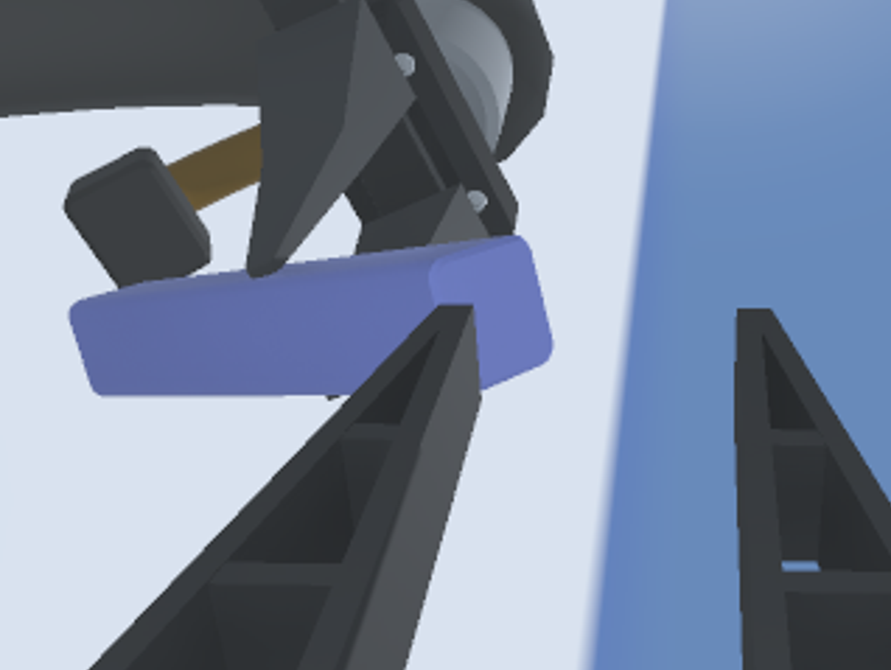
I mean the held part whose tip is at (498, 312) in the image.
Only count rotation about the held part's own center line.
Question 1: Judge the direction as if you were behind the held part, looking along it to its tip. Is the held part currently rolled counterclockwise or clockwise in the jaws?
counterclockwise
